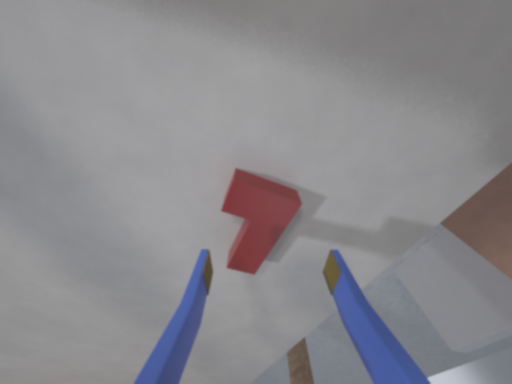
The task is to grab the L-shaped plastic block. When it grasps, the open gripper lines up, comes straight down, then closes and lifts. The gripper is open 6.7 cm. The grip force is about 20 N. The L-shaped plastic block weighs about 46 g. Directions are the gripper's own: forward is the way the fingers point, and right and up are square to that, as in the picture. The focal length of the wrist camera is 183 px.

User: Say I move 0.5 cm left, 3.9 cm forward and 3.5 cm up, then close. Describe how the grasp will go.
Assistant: It slips out as the fingers close.
